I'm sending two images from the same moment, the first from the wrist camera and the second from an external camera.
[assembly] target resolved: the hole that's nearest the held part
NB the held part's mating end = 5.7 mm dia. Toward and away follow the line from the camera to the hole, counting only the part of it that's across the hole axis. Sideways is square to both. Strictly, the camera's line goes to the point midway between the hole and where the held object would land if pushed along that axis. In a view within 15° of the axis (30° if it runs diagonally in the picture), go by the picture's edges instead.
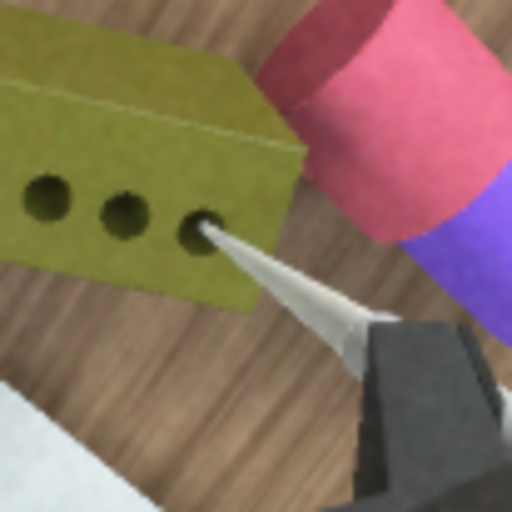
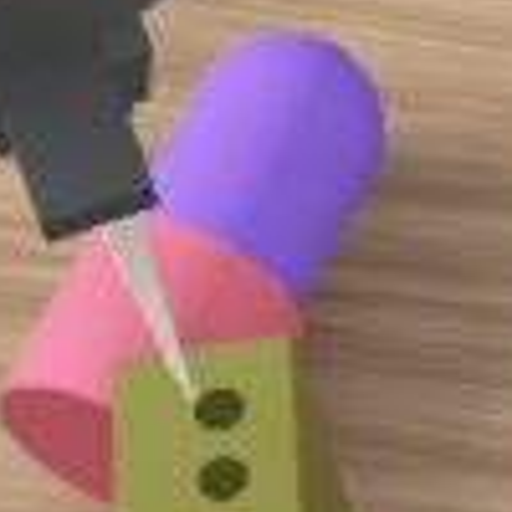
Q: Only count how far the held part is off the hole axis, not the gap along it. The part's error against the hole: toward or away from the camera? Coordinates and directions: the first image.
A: Toward
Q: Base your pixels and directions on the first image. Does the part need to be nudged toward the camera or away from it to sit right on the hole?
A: Away from it
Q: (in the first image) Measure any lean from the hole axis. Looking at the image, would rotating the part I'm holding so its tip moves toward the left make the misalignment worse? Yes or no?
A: Yes
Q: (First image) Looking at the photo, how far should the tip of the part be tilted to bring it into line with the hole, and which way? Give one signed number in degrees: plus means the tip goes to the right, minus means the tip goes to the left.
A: 15°
